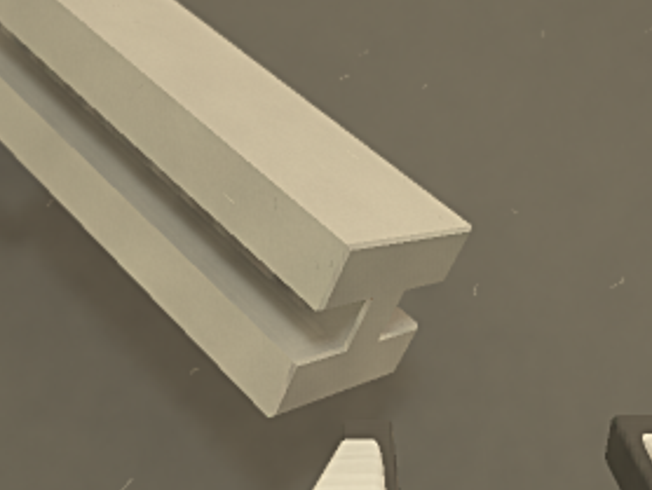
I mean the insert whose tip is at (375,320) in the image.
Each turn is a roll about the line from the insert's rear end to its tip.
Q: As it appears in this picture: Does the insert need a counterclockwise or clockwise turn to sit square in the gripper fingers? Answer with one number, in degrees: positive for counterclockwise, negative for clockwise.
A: 30
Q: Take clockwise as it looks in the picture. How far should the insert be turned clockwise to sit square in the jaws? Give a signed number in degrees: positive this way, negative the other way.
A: -30
